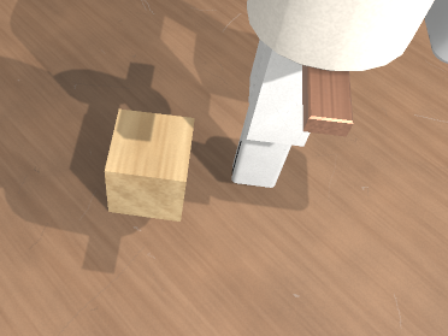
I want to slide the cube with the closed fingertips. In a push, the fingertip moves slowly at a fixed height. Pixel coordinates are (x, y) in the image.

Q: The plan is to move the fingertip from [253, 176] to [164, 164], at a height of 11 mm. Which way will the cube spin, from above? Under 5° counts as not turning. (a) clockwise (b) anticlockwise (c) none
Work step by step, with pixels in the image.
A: In the image, it goes mostly left.
The center of mass is at [150, 166]. Projected to the push's height, it's at [150, 174].
The push's line passes above the center of mass.
Pushing left, above the center of mass, turns it counterclockwise.
Answer: b
